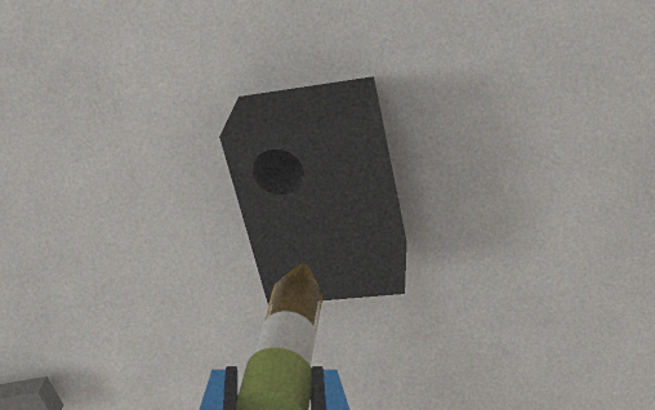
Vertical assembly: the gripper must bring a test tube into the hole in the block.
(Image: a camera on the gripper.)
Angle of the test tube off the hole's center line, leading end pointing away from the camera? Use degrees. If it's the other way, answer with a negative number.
0
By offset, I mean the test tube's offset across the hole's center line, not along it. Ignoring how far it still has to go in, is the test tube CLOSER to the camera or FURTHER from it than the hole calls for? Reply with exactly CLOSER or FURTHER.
FURTHER
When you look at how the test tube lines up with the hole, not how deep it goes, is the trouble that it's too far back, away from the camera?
Yes
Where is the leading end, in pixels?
(303, 268)
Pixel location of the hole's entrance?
(278, 172)
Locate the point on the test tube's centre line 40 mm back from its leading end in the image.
(273, 403)
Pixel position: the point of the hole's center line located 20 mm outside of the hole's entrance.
(264, 215)
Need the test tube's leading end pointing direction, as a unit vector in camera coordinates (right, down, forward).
[0.17, -0.44, 0.88]
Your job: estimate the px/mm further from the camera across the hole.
3.4
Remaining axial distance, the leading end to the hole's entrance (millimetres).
29.5 mm
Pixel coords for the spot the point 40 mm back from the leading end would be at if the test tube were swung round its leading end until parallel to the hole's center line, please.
(274, 403)
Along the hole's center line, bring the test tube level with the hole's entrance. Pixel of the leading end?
(318, 198)
